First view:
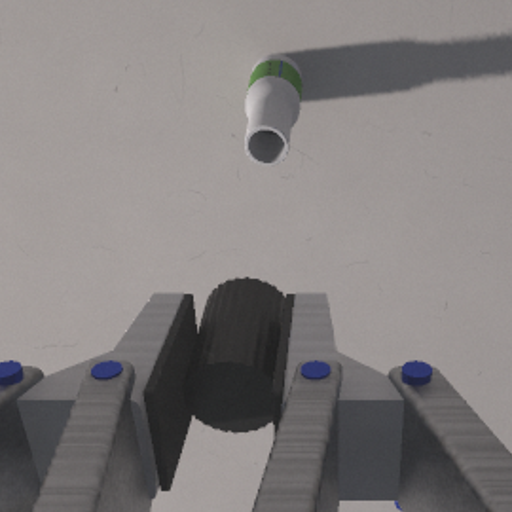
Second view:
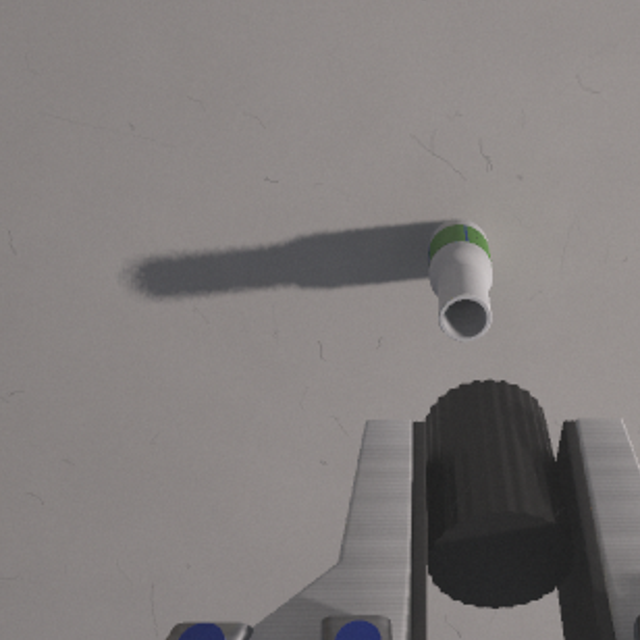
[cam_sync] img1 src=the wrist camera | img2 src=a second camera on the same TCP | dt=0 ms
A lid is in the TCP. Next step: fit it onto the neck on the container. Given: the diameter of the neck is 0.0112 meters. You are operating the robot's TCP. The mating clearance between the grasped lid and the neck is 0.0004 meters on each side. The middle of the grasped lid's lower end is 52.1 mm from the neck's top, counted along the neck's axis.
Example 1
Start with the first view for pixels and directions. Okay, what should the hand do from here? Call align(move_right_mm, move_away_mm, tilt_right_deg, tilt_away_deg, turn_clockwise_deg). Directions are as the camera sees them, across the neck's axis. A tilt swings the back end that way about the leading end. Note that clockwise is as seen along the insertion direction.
align(-1.6, -9.0, 2, 4, 0)
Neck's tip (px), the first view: [266, 146]
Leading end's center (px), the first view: [249, 313]
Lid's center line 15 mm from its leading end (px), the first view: [239, 361]
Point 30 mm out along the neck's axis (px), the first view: [256, 214]
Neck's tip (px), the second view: [465, 318]
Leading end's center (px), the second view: [484, 428]
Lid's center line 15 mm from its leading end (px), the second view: [493, 502]
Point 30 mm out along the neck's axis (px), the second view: [472, 397]
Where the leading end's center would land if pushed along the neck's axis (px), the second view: [467, 278]
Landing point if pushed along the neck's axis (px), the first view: [268, 178]
